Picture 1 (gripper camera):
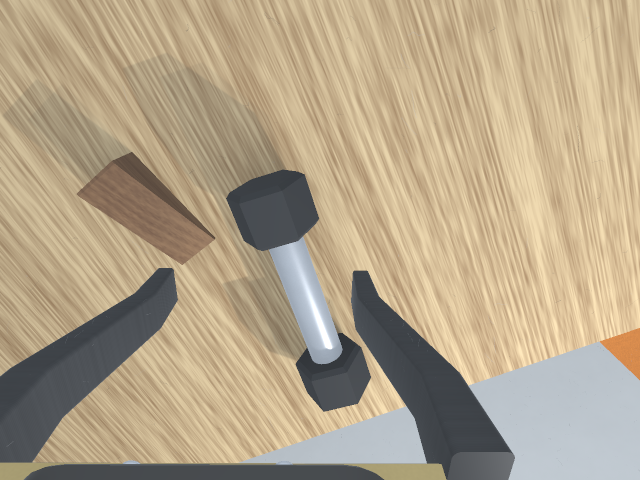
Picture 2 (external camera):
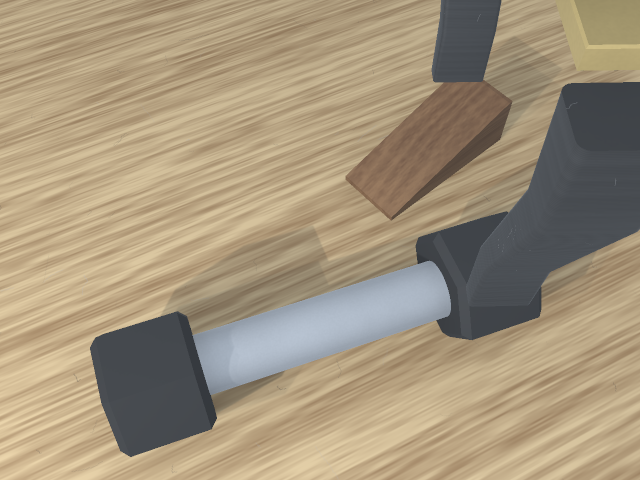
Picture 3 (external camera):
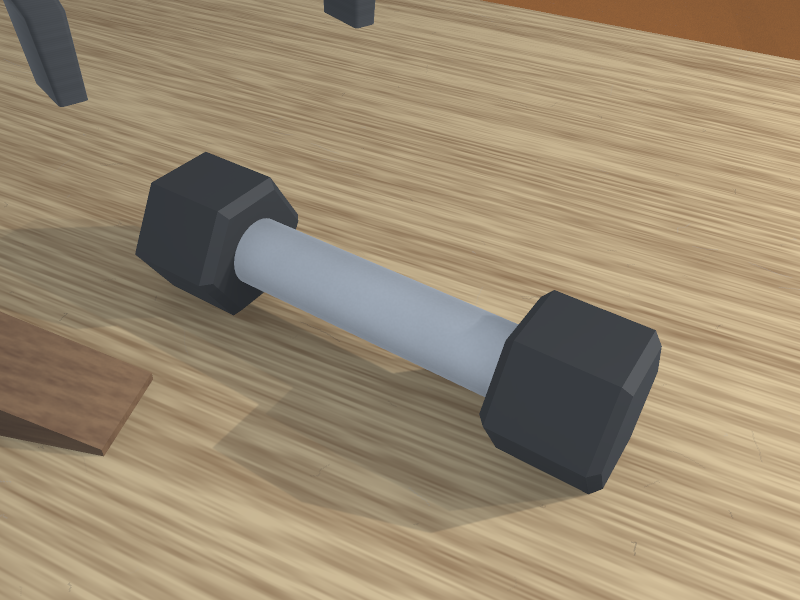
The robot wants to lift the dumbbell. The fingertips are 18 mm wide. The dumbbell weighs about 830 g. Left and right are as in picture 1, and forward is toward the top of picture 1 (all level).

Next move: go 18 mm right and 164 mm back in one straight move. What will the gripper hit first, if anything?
Nothing
